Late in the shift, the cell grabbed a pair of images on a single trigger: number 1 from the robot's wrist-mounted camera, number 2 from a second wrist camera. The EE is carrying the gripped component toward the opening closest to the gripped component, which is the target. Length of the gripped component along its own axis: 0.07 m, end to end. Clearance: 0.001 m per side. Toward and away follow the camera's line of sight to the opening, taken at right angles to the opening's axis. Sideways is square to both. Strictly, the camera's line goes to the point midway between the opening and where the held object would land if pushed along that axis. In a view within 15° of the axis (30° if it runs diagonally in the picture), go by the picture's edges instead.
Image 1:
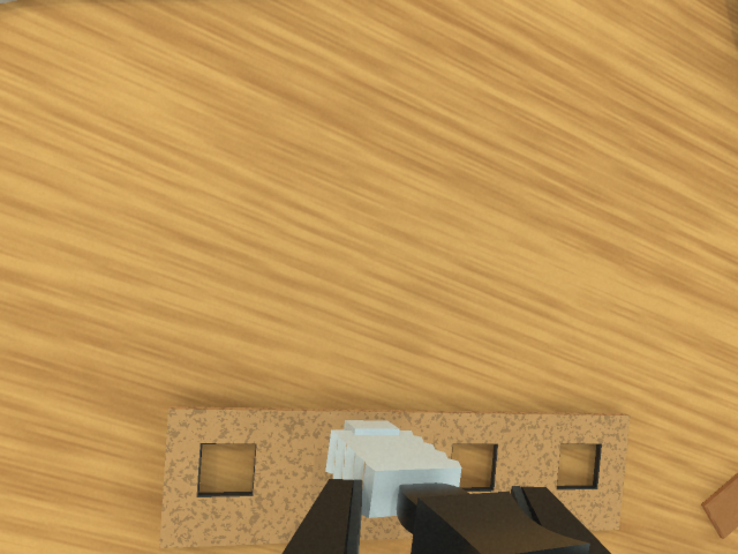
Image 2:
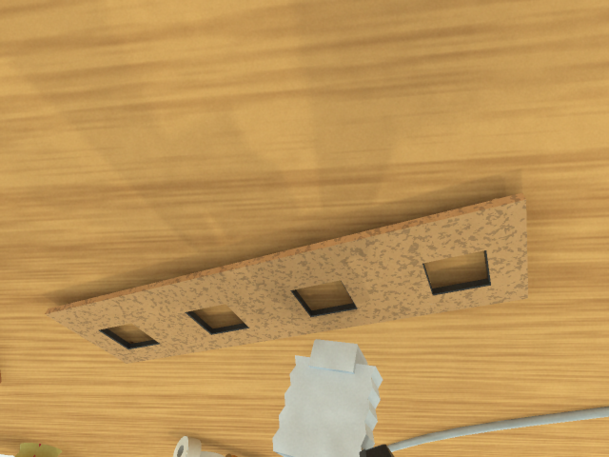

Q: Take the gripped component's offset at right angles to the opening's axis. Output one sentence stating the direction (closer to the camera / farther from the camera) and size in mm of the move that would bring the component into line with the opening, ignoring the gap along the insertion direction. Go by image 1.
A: Move it 12.2 mm farther from the camera.

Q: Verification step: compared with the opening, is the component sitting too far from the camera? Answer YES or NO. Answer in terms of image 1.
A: NO

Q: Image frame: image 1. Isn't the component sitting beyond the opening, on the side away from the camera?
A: No

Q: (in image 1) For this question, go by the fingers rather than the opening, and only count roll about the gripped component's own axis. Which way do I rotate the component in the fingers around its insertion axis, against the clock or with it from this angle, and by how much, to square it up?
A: Against the clock, 7.1°

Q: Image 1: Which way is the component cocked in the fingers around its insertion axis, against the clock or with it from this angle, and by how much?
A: With the clock, 7.1°

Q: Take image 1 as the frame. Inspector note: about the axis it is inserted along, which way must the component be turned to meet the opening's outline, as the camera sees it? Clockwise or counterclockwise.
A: counterclockwise

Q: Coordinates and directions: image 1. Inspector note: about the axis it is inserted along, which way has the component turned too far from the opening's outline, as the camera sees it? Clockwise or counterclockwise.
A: clockwise

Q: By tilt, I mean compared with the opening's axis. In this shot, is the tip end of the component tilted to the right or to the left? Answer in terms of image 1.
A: It's tilted to the left.

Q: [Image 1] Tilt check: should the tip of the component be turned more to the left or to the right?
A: right
